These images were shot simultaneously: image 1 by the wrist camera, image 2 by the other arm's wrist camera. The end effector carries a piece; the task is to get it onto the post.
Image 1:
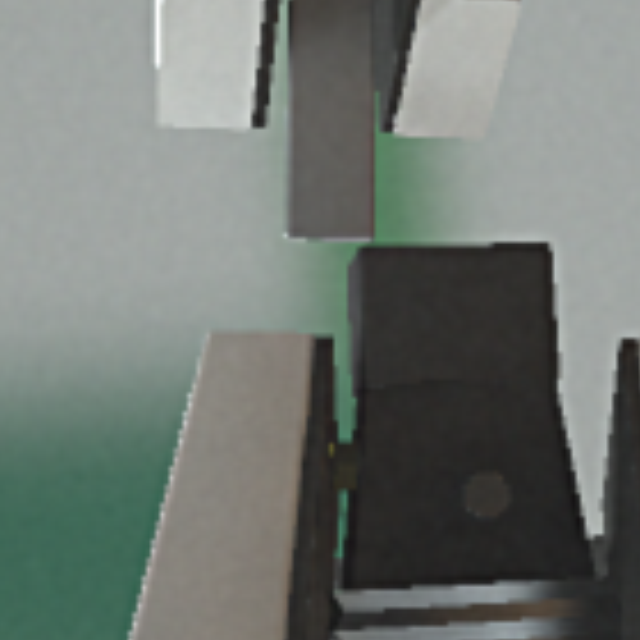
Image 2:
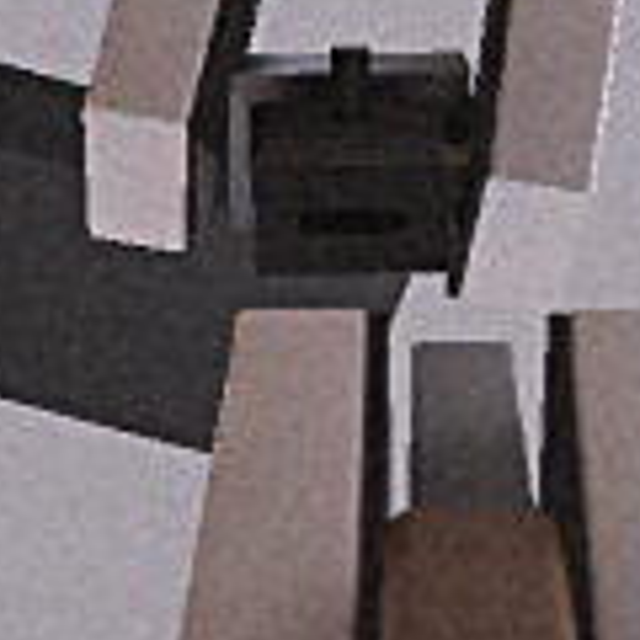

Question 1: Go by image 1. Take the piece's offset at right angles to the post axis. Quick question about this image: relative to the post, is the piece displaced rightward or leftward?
It's displaced rightward.

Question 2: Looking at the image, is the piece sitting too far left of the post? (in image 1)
No

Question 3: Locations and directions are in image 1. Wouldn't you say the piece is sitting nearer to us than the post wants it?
Yes

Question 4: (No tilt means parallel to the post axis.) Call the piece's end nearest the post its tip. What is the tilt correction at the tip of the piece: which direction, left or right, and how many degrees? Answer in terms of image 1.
Right, 2°

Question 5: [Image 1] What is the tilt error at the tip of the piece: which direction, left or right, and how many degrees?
Left, 2°

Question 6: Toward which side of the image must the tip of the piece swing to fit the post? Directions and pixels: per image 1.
Right
